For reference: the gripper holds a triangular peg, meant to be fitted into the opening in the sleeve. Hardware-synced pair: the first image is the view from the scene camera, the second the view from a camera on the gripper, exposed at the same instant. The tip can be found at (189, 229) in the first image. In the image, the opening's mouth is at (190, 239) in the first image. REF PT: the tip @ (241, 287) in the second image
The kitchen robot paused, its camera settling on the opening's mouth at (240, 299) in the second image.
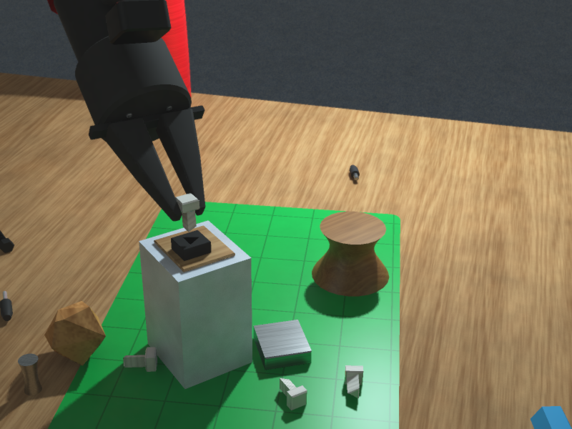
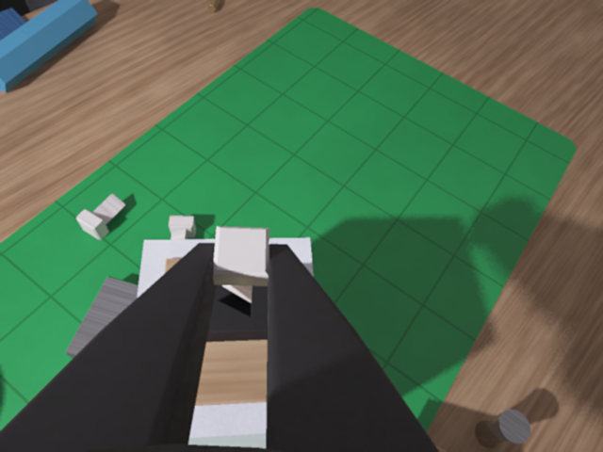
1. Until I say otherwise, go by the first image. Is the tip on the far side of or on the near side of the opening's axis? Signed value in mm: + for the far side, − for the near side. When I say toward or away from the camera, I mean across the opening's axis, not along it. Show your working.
The first image: tip at (189, 229), opening at (190, 239)
The second image: tip at (241, 287), opening at (240, 299)
Let g be the gap along the axis, d the offset away from the first image's camera, and s the offset to the right in the first image
s ≈ -0.6 mm
In the first image it looks 8.1 mm out along the axis: 0.86 g + 0.51 d = 8.1
In the second image it looks 3.7 mm out along the axis: 0.38 g - 0.81 d + 0.46 s = 3.7
Solving: g = 9.6 mm, d = -0.4 mm
Answer: -0.4

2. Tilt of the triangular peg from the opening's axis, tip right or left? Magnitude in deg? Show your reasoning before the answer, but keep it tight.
Tip at (189, 229)
20 mm back along its center line: (187, 206)
If it were straight, that would be at (188, 206)
The difference has a component of 0.9 px left
At about 1.33 px/mm, that's 0.9 / 1.33 = 0.7 mm
Its tail end leans asin(0.7 / 20) = 2° that way, so its tip points right
Answer: Right, 2°
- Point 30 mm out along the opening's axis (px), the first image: (189, 205)
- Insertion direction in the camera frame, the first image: [-0.01, 0.87, 0.49]
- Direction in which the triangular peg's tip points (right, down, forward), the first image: [0.03, 0.88, 0.47]
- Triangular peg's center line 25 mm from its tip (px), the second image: (242, 252)
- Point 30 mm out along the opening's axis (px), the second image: (237, 257)
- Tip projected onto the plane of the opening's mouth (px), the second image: (242, 299)
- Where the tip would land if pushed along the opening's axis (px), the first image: (189, 239)

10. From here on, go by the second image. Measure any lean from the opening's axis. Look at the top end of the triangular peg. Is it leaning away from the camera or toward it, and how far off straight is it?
Toward the camera, 2 degrees

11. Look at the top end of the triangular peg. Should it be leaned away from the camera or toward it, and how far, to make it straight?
Away from the camera, 2 degrees
